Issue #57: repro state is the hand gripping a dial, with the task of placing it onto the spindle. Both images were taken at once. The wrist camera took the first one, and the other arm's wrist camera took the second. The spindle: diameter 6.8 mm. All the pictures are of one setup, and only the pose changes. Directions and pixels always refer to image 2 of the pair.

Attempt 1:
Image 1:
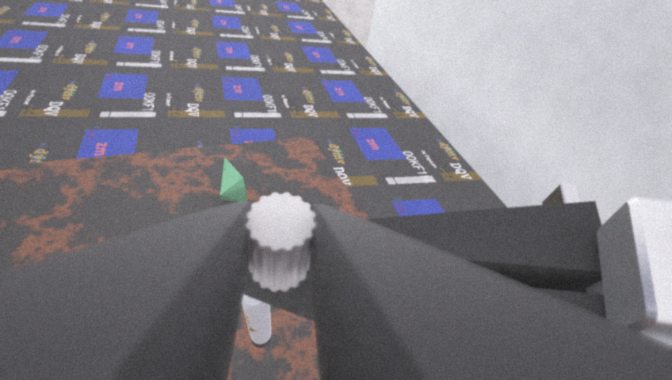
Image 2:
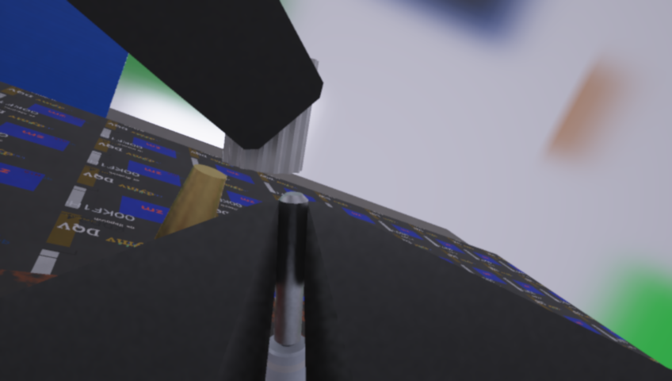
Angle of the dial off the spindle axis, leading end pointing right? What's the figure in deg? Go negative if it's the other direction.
-6
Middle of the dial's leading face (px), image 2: [262, 164]
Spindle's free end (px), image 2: [293, 193]
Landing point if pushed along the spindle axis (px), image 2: [261, 203]
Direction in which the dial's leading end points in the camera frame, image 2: [-0.17, 0.96, 0.21]
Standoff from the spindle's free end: 8.1 mm

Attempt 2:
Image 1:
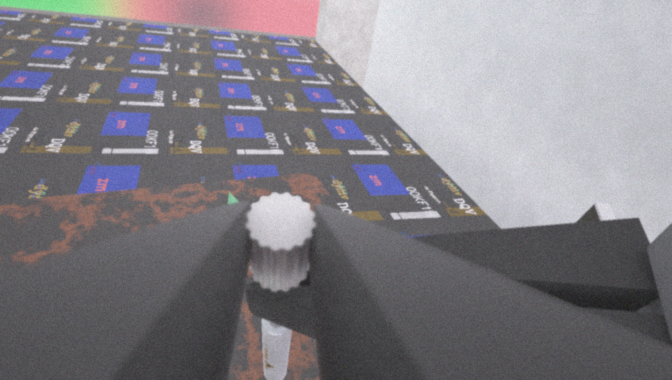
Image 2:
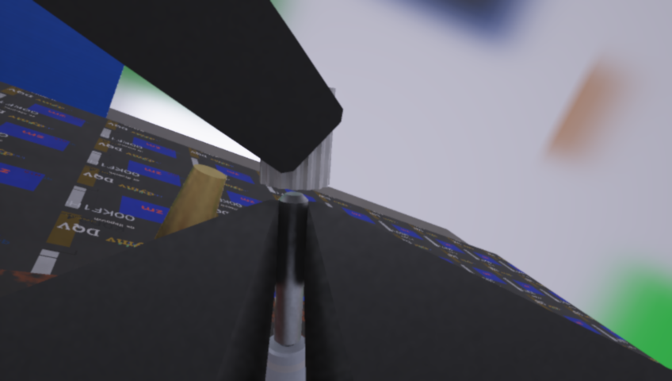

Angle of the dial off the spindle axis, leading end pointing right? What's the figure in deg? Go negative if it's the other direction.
0

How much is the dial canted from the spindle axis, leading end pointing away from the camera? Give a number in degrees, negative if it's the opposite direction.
0
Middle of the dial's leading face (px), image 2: [294, 182]
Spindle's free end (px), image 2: [293, 193]
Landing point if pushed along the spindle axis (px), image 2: [294, 193]
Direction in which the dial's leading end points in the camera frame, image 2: [-0.07, 0.98, 0.21]
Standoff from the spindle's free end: 2.6 mm

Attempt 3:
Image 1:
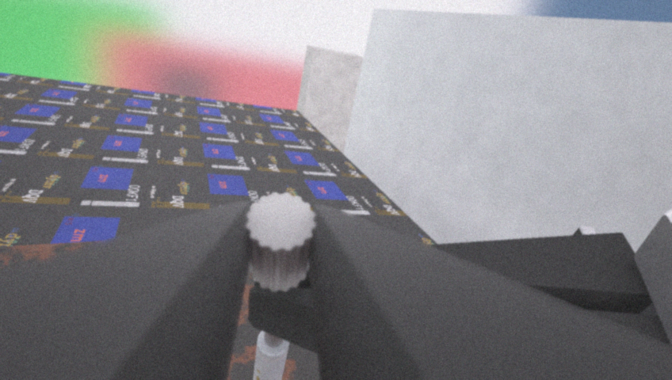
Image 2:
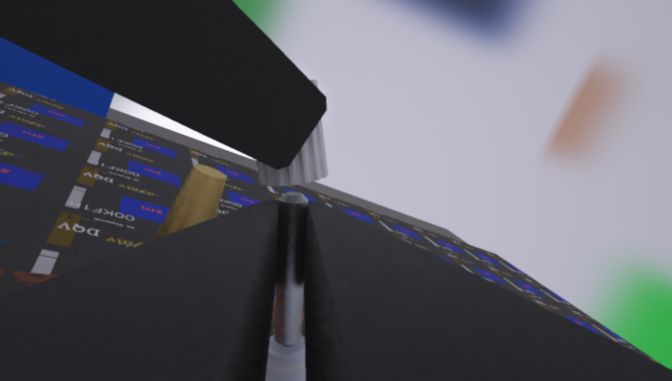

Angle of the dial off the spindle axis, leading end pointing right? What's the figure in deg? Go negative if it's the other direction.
10

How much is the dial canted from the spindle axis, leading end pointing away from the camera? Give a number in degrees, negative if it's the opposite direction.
-2
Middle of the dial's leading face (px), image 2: [294, 179]
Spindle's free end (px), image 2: [293, 193]
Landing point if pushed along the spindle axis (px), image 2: [293, 192]
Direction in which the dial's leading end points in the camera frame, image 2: [0.11, 0.97, 0.20]
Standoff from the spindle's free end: 3.1 mm
